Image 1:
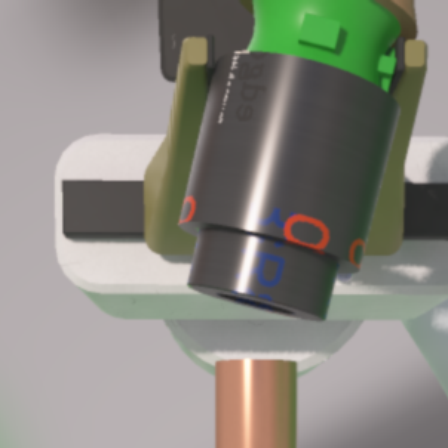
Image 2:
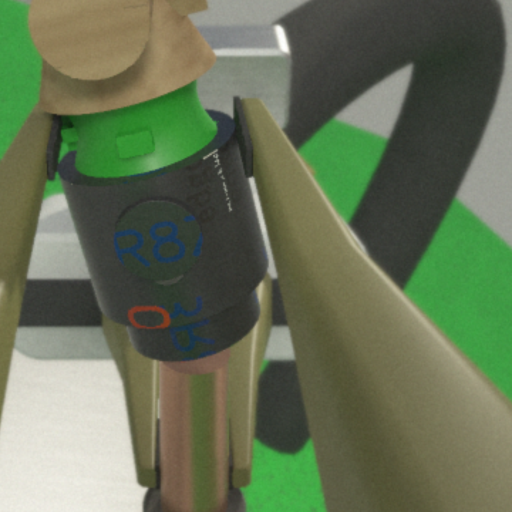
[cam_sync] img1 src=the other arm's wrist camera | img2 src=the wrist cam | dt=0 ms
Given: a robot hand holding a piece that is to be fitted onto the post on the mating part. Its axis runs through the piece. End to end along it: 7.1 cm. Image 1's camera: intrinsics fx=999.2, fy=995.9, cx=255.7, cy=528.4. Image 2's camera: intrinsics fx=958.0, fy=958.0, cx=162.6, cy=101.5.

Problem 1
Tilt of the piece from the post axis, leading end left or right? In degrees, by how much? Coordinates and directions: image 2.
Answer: Right, 14°
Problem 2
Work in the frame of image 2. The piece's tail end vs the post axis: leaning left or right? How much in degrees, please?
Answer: Left, 14°
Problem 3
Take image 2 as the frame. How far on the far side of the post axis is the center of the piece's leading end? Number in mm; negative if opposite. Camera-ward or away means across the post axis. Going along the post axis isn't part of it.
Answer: -5
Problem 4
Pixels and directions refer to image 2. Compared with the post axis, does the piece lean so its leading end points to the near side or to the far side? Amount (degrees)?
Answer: Near side, 3°
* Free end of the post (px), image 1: [256, 362]
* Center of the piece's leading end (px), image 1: [256, 304]
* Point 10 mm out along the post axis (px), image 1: [256, 292]
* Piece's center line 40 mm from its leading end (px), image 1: [322, 28]
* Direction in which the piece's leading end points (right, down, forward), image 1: [-0.24, 0.96, 0.14]
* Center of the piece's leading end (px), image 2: [195, 322]
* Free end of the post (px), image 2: [194, 352]
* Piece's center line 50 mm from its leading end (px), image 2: [112, 26]
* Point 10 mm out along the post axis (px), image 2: [194, 300]
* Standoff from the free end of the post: 9 mm
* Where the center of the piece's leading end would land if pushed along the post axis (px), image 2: [195, 369]
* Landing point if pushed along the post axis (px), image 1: [256, 364]
